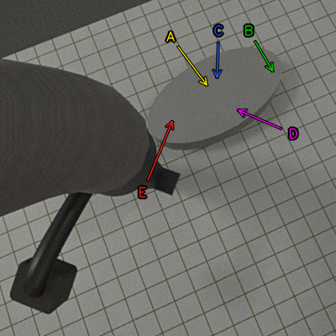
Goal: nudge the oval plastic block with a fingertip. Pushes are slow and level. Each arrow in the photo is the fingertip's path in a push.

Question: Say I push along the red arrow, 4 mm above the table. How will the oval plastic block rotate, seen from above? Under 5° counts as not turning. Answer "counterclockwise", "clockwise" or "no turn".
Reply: clockwise
